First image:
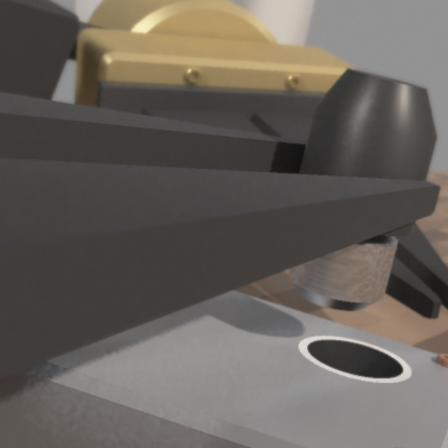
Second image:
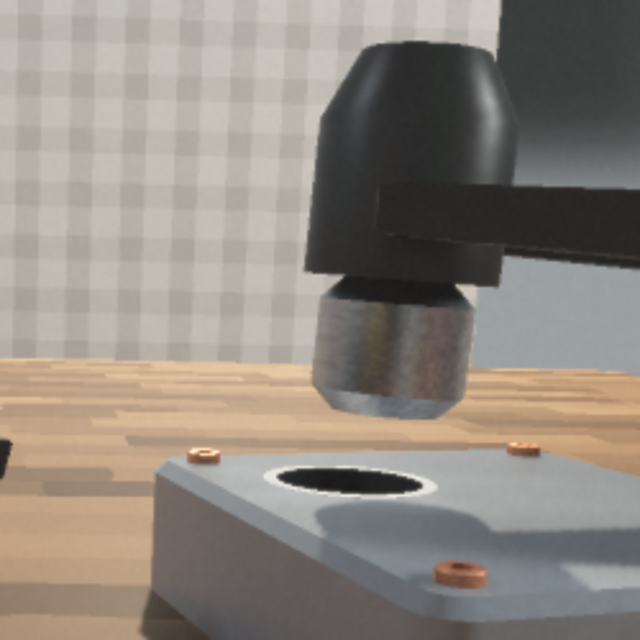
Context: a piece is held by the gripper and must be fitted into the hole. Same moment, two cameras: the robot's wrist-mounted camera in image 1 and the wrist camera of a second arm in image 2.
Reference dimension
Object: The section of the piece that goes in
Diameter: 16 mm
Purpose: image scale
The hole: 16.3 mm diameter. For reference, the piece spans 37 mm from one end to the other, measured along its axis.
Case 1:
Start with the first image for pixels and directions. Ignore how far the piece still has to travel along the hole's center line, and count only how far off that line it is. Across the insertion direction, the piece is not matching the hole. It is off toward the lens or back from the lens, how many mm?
Back from the lens, 1 mm.
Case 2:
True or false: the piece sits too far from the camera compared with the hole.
True
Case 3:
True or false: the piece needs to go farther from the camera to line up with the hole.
False
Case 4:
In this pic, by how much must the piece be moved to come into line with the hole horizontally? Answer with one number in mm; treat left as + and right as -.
-6 mm
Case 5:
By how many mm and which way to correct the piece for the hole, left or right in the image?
6 mm right
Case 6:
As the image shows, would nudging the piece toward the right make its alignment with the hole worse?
No
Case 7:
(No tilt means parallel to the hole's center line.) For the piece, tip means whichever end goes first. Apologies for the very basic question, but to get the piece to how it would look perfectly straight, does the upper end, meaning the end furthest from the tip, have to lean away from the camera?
Yes
